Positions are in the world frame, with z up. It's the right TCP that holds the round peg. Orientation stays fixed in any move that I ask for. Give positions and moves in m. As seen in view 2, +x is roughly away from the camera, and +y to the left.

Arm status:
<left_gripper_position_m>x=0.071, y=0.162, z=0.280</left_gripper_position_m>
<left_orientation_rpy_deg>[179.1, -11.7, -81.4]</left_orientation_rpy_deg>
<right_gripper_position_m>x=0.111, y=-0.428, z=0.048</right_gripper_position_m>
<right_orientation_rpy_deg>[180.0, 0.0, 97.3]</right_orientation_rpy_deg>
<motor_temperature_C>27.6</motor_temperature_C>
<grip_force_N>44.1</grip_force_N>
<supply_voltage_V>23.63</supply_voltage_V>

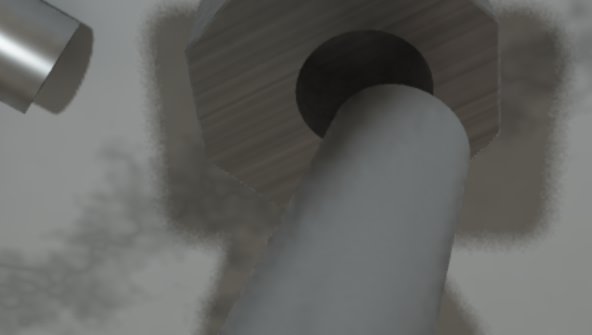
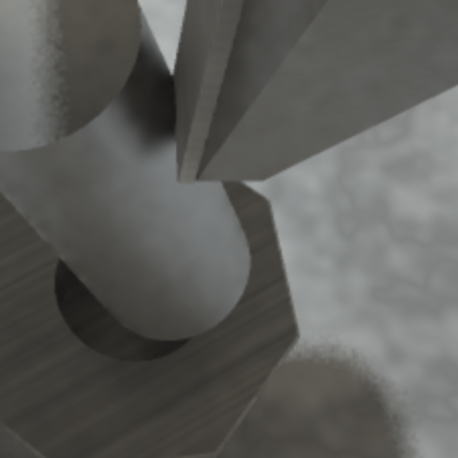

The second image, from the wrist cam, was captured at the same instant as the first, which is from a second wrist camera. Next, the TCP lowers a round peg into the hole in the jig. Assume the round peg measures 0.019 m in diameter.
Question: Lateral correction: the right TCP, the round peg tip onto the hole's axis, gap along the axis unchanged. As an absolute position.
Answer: x=0.112, y=-0.424, z=0.048
